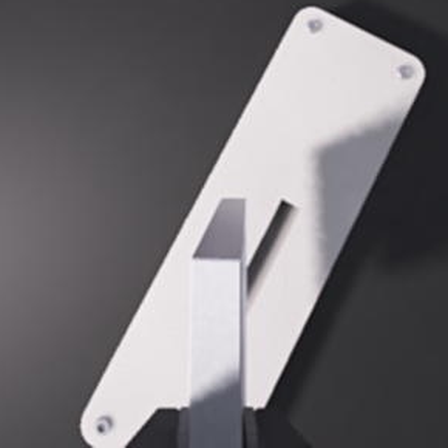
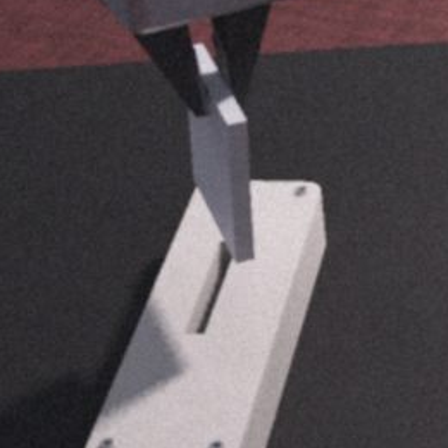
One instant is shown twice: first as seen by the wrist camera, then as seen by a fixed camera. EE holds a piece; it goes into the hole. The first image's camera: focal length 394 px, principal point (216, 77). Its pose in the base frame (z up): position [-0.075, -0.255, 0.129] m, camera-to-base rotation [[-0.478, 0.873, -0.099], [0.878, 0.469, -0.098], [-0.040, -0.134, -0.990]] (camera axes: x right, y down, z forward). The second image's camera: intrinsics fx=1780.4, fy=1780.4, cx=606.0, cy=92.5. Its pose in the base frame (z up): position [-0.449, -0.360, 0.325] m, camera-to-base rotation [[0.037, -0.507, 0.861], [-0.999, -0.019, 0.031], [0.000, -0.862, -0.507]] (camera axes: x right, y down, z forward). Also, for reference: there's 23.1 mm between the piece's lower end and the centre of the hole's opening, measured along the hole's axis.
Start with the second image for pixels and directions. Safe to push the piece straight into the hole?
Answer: Not yet. Swing the piece's tail end 3 degrees left, pivoting on its leading end. Twist it 28 degrees clockwise, as seen from its tail end. Shift the piece 5.5 mm left and 1.6 mm to the far side. Then push it straight in.
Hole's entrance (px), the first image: (252, 280)
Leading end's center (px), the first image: (233, 308)
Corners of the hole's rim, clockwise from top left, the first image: (281, 198), (300, 208), (221, 365), (202, 353)
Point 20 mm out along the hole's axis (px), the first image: (257, 315)
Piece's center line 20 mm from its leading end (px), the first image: (227, 363)
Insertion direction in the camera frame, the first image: [0.04, 0.13, 0.99]
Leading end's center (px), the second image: (223, 219)
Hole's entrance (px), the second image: (212, 285)
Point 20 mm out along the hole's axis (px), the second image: (204, 228)
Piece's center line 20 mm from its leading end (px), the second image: (219, 158)
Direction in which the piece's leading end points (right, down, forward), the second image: [-0.05, 0.86, 0.51]
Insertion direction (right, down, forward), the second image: [0.00, 0.86, 0.51]
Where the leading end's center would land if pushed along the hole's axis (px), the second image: (232, 286)
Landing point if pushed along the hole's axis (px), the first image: (233, 268)
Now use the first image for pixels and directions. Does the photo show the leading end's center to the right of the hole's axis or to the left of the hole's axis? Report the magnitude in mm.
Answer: Left, 4.8 mm
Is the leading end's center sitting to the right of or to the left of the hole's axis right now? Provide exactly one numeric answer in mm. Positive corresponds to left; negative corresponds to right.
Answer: 4.8
